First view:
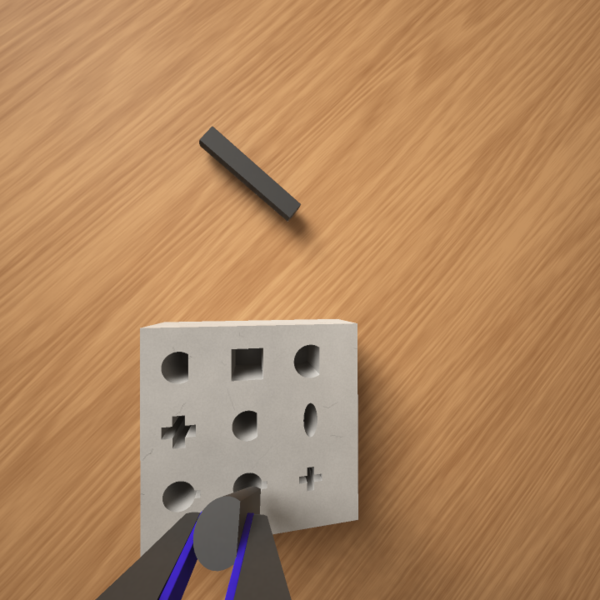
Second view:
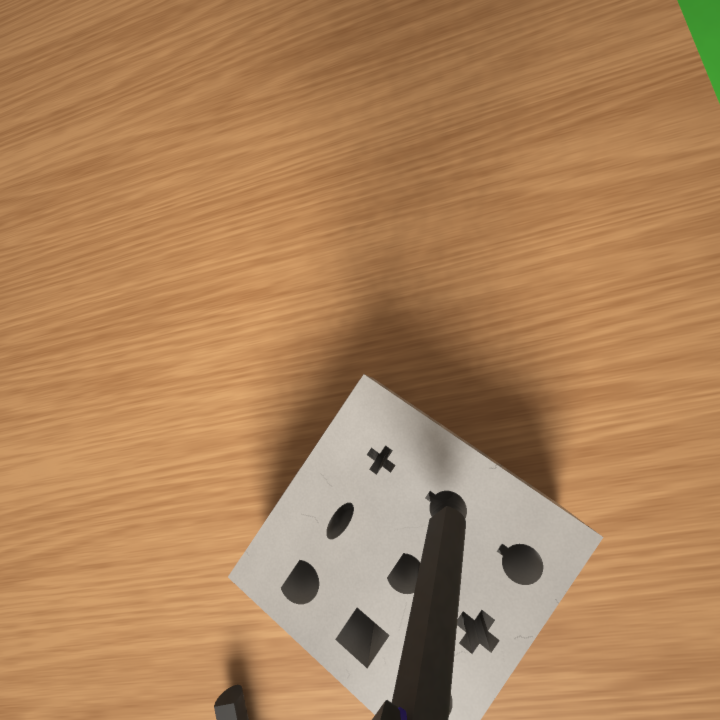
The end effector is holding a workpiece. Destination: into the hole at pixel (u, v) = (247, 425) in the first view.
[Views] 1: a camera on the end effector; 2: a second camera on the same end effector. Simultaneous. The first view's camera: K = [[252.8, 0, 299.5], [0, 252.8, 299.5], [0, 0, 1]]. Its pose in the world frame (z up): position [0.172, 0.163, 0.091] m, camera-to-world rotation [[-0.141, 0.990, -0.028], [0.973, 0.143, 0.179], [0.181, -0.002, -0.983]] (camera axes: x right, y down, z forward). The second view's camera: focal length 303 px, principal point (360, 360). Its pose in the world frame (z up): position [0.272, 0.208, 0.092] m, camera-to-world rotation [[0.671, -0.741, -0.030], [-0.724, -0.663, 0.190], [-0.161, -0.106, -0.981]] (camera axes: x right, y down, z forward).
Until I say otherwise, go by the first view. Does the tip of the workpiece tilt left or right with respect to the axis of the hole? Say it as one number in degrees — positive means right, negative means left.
7
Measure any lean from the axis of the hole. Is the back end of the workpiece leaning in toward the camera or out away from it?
toward
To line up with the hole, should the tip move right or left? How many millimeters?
2.4 mm left
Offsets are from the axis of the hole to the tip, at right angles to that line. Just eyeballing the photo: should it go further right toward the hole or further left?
It should go further left.
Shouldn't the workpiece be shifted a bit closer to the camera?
Yes
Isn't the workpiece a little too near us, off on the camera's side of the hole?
No
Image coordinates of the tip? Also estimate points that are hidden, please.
(251, 504)
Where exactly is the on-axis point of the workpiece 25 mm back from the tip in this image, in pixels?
(243, 512)
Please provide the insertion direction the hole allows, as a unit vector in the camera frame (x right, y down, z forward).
[-0.18, 0.00, 0.98]
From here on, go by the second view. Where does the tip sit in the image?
(446, 518)
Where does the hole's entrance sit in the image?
(405, 573)
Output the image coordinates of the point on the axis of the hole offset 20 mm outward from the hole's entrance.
(403, 616)
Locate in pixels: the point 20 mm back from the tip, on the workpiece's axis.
(436, 587)
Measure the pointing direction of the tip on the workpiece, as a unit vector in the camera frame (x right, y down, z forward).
[0.37, -0.44, 0.82]
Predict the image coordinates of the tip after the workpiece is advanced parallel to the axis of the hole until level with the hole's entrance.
(443, 506)
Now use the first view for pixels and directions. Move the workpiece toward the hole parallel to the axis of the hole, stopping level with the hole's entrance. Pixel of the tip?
(251, 486)
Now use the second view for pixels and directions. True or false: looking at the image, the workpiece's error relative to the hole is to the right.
True
